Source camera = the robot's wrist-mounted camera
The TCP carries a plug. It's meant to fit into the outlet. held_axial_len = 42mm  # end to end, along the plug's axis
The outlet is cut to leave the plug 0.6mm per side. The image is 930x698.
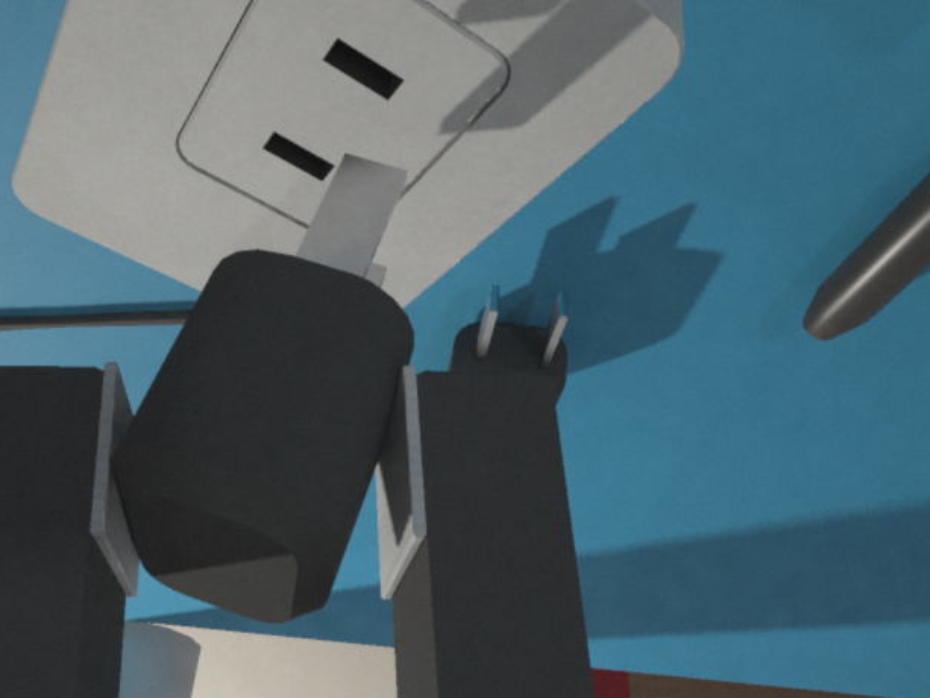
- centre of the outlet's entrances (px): [329, 116]
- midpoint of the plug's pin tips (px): [367, 216]
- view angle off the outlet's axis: 40.5°
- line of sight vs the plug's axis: 43.4°
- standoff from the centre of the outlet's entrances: 7.1 mm
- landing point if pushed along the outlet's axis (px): [375, 166]
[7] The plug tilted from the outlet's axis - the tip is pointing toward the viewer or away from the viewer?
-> away
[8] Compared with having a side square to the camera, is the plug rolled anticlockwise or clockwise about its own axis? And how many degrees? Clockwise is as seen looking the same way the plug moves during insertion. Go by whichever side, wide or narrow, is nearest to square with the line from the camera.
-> anticlockwise, 11.0°
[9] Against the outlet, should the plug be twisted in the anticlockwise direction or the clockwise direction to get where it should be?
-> clockwise
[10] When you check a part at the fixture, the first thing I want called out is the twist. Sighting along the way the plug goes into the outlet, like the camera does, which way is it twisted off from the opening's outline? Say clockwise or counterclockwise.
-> counterclockwise
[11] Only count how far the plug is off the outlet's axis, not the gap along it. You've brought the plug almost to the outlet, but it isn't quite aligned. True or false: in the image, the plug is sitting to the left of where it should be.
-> False
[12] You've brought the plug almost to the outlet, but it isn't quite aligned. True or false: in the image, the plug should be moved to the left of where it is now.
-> True
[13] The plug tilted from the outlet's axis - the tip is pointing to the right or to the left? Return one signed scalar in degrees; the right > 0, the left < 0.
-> 11.0
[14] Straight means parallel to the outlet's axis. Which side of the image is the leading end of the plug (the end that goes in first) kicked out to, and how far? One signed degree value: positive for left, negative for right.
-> -11.0°
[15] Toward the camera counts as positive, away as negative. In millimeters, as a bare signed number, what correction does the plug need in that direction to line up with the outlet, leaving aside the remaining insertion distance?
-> 5.3
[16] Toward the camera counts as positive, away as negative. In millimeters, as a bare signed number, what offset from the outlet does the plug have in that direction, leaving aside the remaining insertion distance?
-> -5.3
